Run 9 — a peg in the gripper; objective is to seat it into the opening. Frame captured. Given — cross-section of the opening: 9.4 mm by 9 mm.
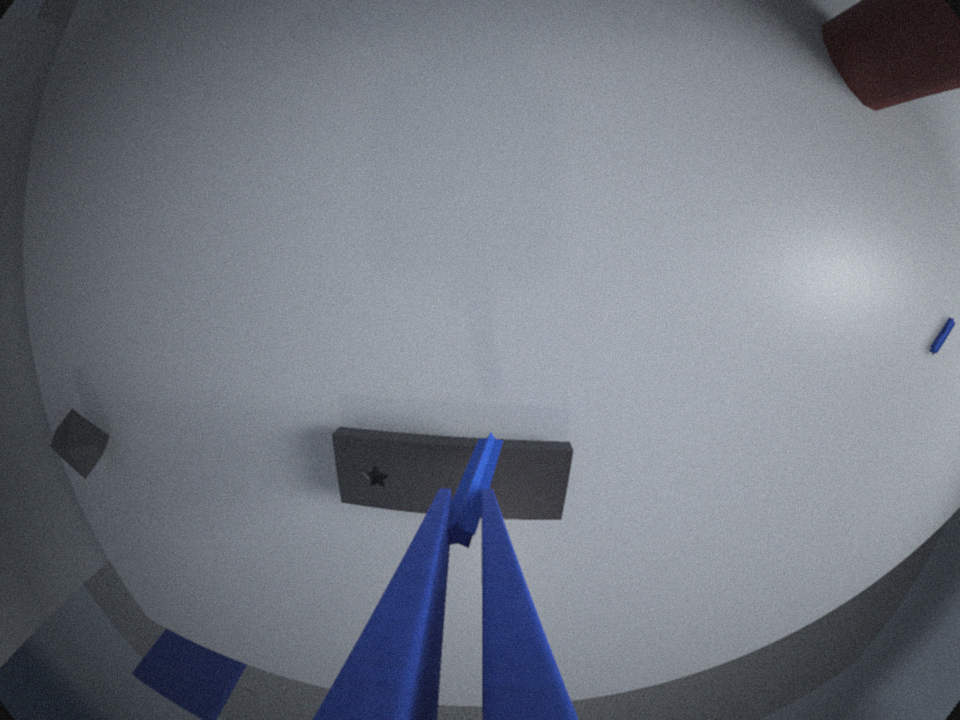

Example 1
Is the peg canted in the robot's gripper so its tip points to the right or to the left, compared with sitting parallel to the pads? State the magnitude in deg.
10 deg right

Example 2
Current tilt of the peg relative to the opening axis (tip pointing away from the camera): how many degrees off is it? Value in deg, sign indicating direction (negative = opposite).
-3

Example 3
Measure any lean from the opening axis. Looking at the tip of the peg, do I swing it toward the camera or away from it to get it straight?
Away

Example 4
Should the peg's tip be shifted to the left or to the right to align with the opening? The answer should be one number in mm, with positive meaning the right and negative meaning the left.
-32

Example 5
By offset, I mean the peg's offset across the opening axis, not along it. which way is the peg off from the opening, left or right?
right

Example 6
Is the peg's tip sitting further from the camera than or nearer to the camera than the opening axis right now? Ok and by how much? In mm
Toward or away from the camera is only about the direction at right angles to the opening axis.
29 mm nearer

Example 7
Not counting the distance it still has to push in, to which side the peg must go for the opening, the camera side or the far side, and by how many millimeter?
To the far side, 29 mm.

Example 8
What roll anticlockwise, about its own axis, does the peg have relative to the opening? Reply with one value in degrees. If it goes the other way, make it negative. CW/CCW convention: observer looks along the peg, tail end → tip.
2

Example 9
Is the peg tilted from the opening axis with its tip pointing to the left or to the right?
right

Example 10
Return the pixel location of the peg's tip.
(490, 443)

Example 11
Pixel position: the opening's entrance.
(375, 477)

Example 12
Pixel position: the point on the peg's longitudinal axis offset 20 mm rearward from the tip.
(479, 476)

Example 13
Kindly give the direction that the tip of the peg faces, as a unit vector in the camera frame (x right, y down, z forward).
[0.18, -0.23, 0.96]

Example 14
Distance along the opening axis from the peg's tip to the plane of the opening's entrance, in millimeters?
2 mm

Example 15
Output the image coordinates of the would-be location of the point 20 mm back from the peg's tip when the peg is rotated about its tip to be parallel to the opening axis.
(489, 476)

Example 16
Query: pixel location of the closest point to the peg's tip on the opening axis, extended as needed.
(374, 480)

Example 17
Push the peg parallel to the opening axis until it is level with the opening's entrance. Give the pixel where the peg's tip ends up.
(491, 440)

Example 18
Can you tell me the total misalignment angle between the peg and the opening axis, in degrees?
8
